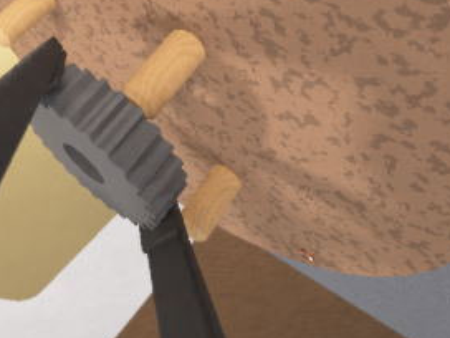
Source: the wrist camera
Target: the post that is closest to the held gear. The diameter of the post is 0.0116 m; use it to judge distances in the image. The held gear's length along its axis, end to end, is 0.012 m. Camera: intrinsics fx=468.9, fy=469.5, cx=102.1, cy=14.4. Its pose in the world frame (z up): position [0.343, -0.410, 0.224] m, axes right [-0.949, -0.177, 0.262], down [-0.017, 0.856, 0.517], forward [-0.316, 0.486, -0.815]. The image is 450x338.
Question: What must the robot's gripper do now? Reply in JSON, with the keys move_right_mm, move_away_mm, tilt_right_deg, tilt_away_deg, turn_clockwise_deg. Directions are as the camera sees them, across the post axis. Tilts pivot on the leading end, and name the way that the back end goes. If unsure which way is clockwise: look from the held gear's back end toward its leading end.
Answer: {"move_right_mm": 0.1, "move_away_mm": 0.0, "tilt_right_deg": 0, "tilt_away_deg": 0, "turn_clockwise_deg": 0}
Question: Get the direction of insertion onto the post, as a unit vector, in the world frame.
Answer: [-0.75, -0.43, -0.51]
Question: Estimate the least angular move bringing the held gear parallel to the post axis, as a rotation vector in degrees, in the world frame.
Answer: [0, 0, 0]
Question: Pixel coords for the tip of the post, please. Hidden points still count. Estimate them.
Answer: (133, 107)
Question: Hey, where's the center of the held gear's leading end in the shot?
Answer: (115, 127)
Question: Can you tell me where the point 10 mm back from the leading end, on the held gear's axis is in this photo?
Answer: (88, 157)
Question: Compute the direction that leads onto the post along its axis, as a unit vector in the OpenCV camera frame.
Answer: [0.65, -0.62, 0.44]
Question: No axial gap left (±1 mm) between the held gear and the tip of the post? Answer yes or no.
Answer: no
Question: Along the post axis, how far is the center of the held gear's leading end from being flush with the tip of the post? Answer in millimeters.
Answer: 7 mm
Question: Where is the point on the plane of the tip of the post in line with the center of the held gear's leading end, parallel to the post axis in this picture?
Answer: (132, 107)
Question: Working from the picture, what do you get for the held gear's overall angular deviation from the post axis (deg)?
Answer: 0
